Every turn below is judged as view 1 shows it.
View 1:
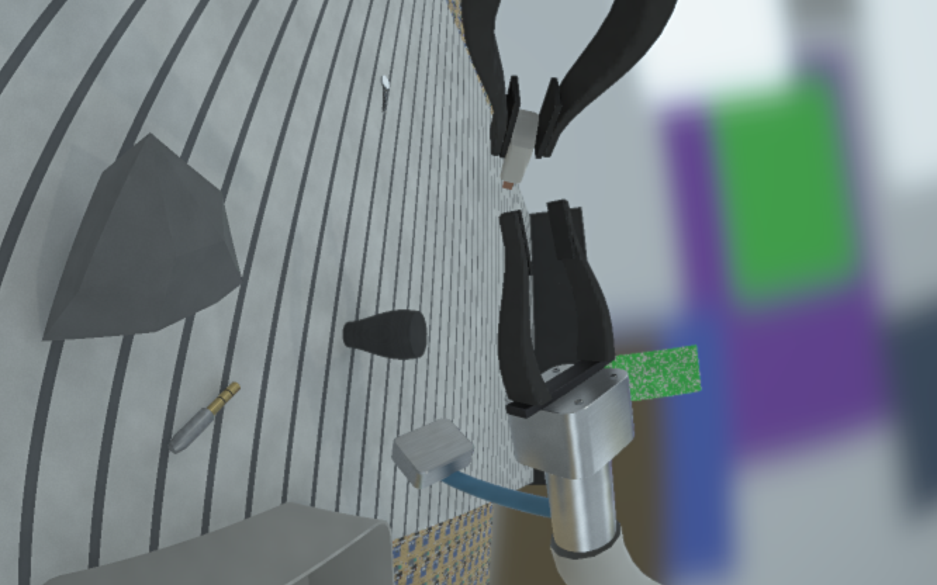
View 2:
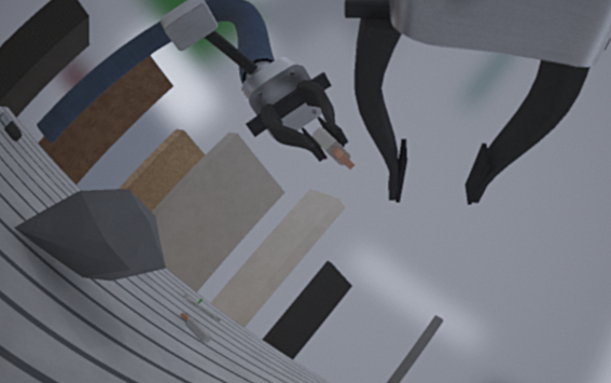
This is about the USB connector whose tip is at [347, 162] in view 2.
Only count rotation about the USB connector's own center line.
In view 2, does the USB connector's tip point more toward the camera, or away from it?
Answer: toward
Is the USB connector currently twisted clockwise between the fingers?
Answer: yes
